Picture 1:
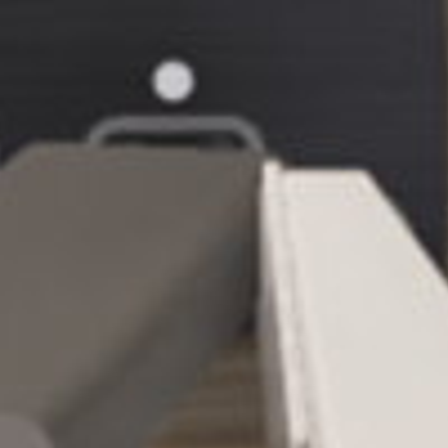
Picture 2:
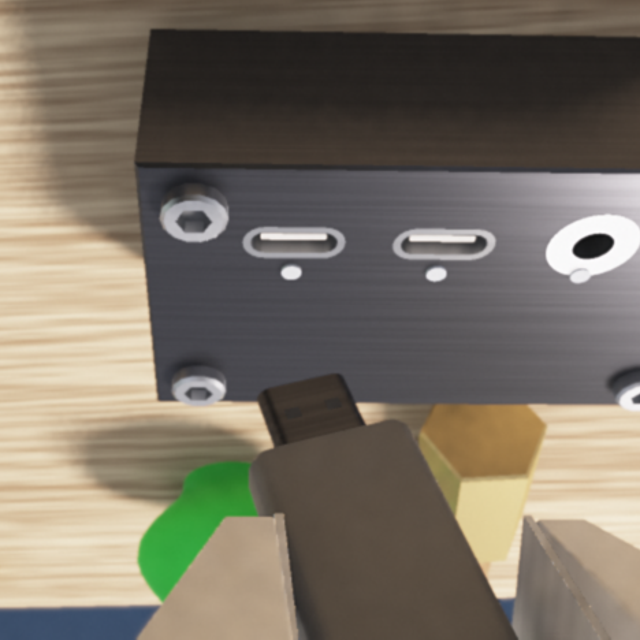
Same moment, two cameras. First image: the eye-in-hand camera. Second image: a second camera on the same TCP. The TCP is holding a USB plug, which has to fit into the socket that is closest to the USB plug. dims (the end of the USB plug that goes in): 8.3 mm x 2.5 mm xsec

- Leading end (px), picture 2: (299, 387)
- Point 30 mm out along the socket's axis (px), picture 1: (201, 242)
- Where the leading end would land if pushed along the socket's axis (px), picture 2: (291, 252)

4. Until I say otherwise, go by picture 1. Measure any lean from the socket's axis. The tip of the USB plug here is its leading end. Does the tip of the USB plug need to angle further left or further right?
Further left

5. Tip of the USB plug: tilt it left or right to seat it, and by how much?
Left by 16°
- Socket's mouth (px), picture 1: (174, 156)
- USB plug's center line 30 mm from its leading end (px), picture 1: (25, 333)
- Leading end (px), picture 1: (189, 168)

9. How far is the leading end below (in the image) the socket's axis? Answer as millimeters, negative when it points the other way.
-1.5
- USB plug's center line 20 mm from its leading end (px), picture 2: (389, 599)
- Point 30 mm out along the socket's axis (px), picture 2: (312, 529)
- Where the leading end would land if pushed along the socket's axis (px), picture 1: (175, 129)

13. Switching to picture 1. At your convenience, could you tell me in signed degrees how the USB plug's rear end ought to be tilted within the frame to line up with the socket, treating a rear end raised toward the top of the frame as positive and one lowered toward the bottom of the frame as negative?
+6°

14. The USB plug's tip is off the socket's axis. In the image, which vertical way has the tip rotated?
Up

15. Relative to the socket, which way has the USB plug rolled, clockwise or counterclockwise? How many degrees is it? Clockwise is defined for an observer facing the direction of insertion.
0 degrees

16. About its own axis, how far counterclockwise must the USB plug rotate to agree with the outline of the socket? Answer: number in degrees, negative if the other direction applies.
0
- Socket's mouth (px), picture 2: (294, 242)

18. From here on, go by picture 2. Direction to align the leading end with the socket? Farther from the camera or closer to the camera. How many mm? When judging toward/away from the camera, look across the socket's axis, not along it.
Closer, 1.5 mm

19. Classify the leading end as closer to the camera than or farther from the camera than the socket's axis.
Farther

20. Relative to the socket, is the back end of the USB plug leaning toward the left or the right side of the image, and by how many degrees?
Toward the right side, 16 degrees
